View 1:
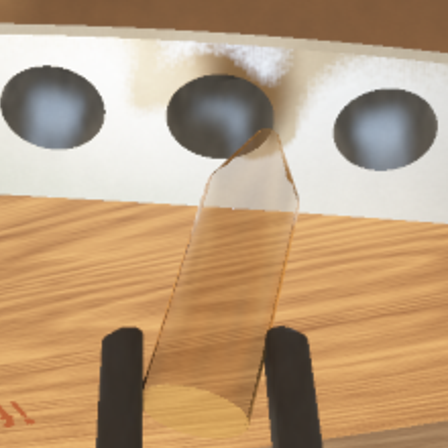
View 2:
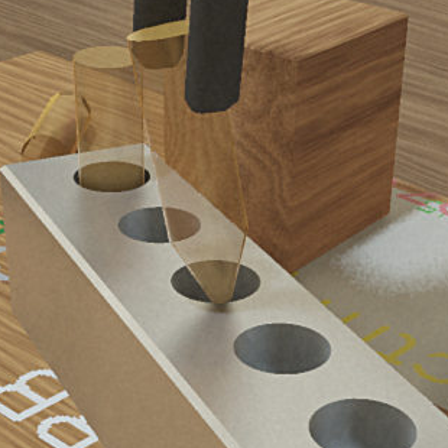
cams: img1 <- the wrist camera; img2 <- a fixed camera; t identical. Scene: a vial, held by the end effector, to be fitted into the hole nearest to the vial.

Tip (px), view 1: [268, 136]
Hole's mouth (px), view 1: [220, 118]
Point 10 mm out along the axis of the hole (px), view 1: [218, 161]
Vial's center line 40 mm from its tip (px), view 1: [207, 360]
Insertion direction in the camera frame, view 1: [0.07, -0.75, 0.66]
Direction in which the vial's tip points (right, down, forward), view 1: [0.26, -0.79, 0.55]
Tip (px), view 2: [221, 299]
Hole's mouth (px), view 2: [215, 280]
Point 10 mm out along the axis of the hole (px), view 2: [216, 231]
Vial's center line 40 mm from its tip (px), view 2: [178, 75]
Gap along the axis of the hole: 0.5 mm
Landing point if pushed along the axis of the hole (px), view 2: [221, 302]
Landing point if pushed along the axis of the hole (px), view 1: [268, 134]

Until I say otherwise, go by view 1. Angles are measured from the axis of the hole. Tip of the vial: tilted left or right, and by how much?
Right by 12°

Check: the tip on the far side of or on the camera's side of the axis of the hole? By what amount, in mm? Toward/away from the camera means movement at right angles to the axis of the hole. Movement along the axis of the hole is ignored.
Far side, 3.1 mm

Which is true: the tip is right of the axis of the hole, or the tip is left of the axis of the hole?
Right

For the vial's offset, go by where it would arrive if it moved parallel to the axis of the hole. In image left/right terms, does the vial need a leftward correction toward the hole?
Yes

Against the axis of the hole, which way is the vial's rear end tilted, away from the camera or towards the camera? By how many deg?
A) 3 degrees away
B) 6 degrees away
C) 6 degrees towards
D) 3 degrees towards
B

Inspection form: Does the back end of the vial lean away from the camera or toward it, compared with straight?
The back end leans 6° away from the camera.
